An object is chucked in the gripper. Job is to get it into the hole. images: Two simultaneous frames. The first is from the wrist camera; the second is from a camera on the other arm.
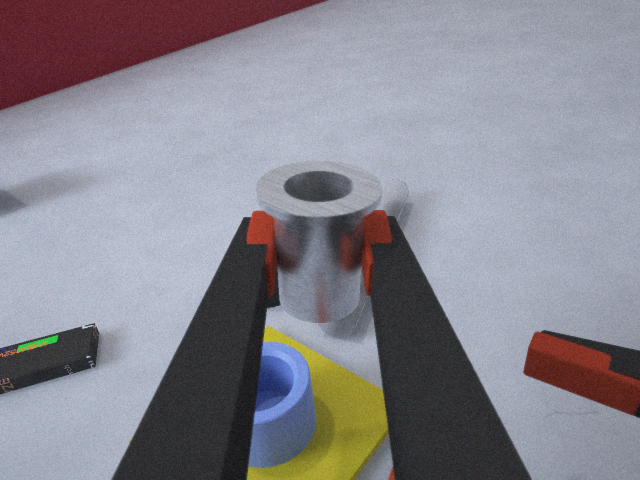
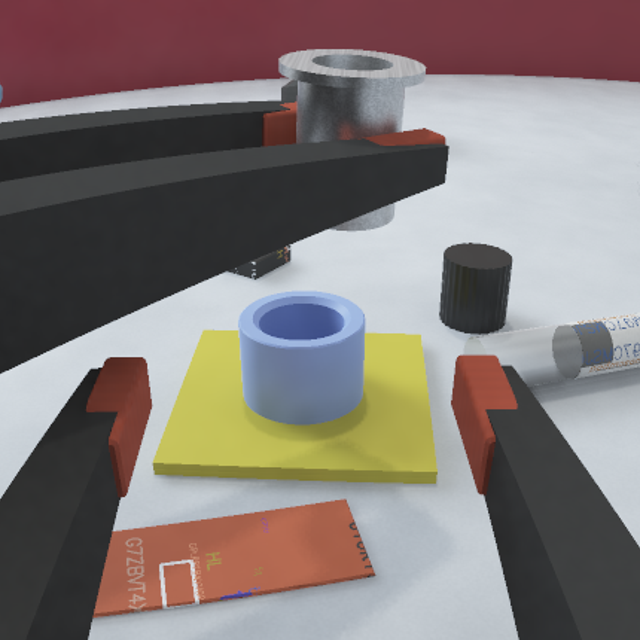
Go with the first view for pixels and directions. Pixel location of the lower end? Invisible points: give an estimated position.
(319, 295)

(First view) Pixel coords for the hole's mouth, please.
(258, 378)

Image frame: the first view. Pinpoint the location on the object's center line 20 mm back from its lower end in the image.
(319, 227)

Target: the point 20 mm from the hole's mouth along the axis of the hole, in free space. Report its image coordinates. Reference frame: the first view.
(247, 329)

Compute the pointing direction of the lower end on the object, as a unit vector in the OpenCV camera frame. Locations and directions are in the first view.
[0.01, 0.84, 0.54]

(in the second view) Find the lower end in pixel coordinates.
(344, 210)

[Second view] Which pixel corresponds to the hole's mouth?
(301, 316)

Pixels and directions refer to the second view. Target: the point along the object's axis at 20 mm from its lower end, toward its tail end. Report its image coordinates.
(349, 115)

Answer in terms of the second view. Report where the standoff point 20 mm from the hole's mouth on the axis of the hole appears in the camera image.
(300, 240)

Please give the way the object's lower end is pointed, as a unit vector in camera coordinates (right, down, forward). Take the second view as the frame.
[-0.03, 0.80, 0.60]

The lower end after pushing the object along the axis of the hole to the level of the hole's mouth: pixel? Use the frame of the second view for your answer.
(343, 356)

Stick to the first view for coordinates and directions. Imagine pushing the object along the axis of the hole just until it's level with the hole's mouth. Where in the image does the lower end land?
(329, 384)

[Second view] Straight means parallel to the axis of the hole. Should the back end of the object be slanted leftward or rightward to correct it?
It should be slanted leftward.

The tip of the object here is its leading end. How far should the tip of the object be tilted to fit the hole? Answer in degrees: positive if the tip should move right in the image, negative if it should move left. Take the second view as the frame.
+3°

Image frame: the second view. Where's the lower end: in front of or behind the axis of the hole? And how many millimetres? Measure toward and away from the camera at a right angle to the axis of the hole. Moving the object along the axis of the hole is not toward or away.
19 mm in front

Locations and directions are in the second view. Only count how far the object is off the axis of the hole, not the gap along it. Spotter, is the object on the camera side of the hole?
Yes

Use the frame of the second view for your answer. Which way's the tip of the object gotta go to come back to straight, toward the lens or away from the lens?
Toward

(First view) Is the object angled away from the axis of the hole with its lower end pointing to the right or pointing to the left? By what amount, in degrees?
4° left

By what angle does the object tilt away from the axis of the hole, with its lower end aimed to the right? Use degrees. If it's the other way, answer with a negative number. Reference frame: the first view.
-4
